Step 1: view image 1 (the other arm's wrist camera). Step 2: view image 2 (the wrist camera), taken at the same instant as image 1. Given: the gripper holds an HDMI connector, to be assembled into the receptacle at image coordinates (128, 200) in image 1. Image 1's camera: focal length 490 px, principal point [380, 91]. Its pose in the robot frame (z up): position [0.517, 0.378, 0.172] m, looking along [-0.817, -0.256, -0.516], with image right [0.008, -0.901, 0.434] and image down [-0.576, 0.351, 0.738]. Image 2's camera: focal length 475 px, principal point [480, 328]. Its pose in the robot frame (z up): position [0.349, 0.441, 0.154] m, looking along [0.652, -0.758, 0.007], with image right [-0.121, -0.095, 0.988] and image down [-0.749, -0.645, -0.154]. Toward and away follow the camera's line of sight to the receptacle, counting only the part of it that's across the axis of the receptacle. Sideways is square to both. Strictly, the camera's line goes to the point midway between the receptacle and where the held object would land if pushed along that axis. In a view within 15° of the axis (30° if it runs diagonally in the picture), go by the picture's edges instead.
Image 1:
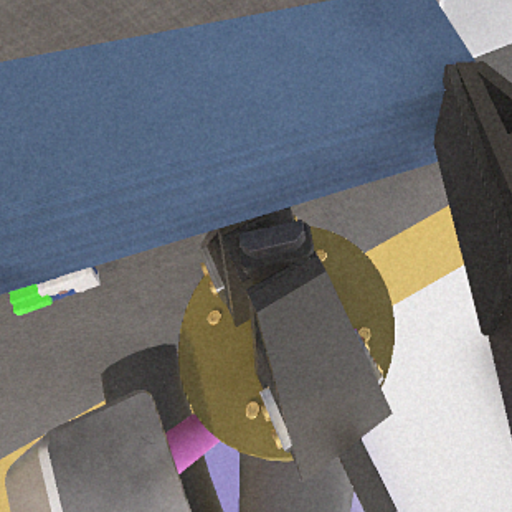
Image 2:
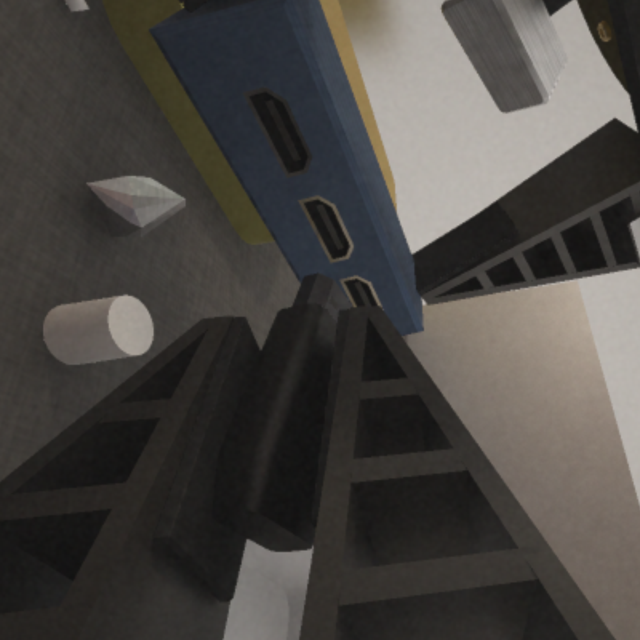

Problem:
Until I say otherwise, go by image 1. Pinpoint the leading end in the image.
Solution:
[272, 236]
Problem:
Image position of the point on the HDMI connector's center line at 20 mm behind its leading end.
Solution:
[279, 254]
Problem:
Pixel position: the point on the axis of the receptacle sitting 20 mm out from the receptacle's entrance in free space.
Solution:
[160, 243]
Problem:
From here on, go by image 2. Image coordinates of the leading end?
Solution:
[337, 301]
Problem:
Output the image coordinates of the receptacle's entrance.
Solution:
[282, 133]
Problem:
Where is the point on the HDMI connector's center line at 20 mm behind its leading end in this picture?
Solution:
[308, 394]
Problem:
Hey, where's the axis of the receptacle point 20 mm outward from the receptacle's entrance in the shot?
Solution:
[260, 184]
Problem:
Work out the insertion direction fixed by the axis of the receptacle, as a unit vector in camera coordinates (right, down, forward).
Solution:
[-0.13, -0.68, 0.72]
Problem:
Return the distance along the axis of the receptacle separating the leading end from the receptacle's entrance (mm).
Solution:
24.7 mm
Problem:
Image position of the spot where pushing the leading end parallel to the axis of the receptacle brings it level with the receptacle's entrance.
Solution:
[347, 227]
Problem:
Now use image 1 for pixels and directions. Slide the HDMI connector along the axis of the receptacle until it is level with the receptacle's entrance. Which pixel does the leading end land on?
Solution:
[259, 182]
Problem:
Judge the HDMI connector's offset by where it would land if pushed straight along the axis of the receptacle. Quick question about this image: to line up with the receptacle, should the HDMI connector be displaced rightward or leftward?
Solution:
It should be displaced leftward.
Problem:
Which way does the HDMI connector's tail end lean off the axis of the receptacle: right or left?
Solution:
right
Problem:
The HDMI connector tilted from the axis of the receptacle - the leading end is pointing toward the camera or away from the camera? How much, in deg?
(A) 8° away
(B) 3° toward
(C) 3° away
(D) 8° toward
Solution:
D
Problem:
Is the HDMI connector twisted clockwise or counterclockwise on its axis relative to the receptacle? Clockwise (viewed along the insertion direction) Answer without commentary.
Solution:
counterclockwise
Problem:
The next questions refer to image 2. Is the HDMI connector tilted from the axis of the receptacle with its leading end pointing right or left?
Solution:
right
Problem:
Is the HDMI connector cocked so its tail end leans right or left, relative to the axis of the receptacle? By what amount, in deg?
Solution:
left, 5°
